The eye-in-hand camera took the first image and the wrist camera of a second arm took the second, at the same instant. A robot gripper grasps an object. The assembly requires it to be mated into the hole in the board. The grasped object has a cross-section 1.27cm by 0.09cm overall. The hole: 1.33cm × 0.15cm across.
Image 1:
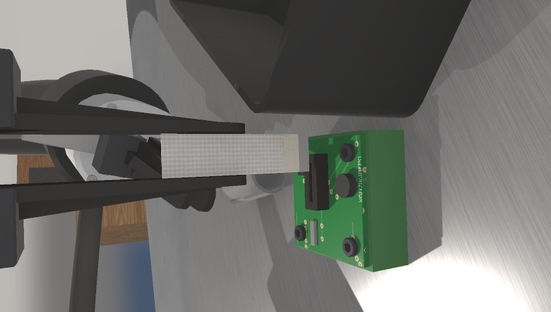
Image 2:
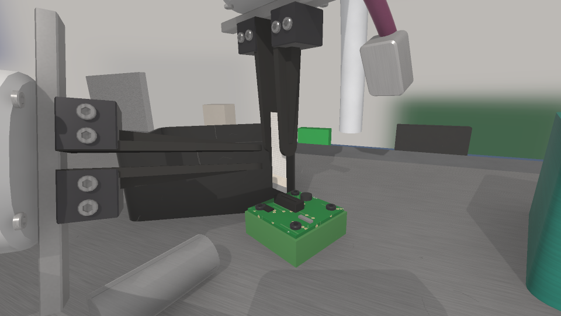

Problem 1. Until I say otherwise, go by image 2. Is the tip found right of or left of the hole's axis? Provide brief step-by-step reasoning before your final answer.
Tip at (279, 190), hole at (288, 198)
Gap along the axis ≈ 1.7 mm
Pushed straight in, it lands at (279, 192)
Its miss has a component of 8.8 px left
Scale that way ≈ 1.59 px/mm
Offset = 8.8 / 1.59 = 5.5 mm
=> Left
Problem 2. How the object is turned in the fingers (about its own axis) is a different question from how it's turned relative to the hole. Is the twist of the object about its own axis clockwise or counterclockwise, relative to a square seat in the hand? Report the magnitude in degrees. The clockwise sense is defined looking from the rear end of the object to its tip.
0°
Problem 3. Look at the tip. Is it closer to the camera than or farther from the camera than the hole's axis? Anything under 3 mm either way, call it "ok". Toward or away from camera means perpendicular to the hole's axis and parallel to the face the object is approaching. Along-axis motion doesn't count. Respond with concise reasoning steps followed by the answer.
Image 2: tip at (279, 190), hole at (288, 198)
Image 1: tip at (308, 152), hole at (310, 181)
Let g be the gap along the axis, d the offset away from image 2's camera, and s the offset to the right in image 2
s ≈ -5.6 mm
In image 2 it looks 5.0 mm out along the axis: 0.91 g + 0.42 d + 0.01 s = 5.0
In image 1 it looks 0.1 mm out along the axis: 0.84 g - 0.39 d - 0.38 s = 0.1
Solving: g = 1.6 mm, d = 8.6 mm
=> Farther
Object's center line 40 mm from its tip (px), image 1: (194, 155)
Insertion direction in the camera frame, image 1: [0.88, -0.02, 0.47]
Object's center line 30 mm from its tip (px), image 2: (278, 144)
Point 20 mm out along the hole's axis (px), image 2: (288, 167)
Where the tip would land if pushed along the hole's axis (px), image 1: (312, 152)
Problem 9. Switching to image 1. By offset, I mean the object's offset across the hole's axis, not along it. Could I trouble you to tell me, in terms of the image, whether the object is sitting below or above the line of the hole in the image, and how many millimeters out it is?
Above, 10.1 mm
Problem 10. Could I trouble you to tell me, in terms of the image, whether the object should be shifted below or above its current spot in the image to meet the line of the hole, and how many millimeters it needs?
Below, 10.1 mm
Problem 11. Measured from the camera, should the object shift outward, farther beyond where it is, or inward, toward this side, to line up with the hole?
Outward
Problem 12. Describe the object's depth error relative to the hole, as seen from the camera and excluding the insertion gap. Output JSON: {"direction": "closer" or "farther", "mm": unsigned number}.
{"direction": "closer", "mm": 1.9}
